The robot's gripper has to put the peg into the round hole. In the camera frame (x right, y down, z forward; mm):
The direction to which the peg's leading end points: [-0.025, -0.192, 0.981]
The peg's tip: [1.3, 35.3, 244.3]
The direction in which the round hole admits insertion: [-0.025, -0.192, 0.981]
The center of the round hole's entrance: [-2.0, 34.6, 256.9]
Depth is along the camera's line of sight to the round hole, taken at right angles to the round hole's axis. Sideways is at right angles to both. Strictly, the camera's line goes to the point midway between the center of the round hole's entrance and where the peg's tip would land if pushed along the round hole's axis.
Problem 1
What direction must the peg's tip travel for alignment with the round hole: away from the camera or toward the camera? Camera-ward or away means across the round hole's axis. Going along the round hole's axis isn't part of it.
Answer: away
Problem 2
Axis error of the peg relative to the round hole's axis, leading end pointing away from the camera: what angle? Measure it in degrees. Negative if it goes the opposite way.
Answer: 0
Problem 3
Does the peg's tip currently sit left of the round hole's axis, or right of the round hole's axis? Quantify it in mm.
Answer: right, 3 mm
